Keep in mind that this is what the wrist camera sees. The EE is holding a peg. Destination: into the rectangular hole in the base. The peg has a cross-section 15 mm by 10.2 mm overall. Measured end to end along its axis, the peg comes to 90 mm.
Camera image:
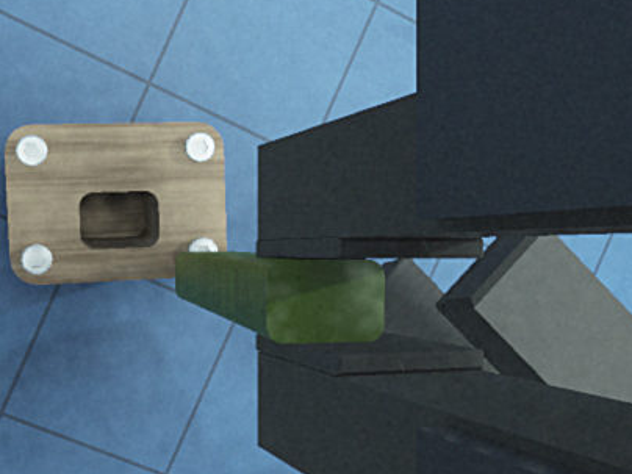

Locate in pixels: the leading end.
(210,275)
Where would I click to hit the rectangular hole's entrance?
(119,220)
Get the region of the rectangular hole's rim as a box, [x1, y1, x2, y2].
[78, 190, 160, 250]
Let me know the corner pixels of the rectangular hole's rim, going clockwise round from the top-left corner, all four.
(78,192), (158,190), (160,246), (80,250)
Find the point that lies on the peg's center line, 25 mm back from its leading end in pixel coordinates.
(231,279)
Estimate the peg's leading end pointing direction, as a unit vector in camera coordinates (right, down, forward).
[-0.21, -0.01, 0.98]
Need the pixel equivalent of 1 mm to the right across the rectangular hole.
4.7
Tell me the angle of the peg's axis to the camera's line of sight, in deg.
9
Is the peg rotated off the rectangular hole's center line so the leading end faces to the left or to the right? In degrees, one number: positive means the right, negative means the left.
0
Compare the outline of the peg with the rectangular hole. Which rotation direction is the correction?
Counterclockwise
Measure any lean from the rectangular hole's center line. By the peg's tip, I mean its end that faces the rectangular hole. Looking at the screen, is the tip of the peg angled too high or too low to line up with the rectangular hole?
Too low
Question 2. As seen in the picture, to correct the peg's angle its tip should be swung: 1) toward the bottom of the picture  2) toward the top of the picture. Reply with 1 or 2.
2
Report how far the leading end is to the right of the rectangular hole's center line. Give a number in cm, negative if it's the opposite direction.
1.85
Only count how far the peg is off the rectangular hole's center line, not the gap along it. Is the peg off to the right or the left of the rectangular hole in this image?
The right
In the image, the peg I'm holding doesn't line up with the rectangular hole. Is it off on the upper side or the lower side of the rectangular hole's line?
lower
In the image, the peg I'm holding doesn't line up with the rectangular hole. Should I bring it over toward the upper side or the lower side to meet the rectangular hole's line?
upper
